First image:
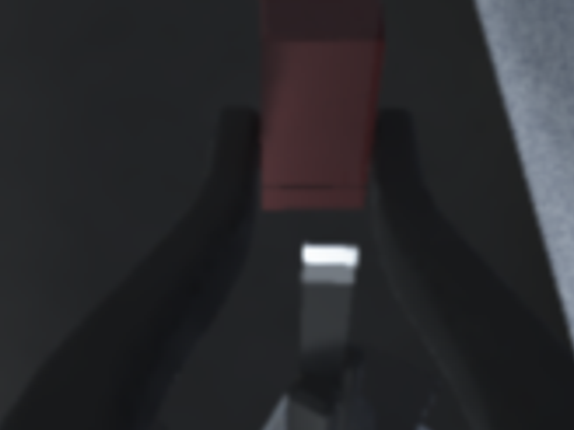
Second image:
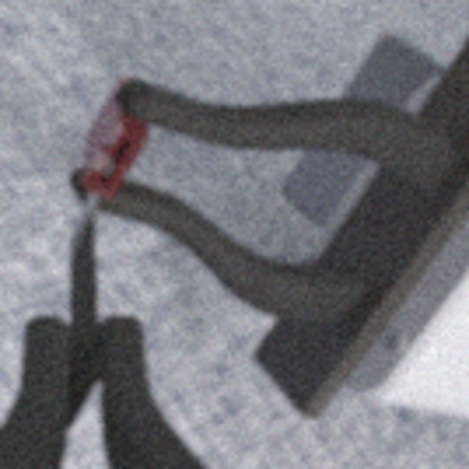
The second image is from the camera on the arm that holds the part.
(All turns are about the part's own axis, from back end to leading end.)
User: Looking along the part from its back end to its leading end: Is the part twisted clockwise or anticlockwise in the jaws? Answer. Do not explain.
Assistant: clockwise
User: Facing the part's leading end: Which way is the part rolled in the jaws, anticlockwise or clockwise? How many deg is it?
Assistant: anticlockwise, 27°
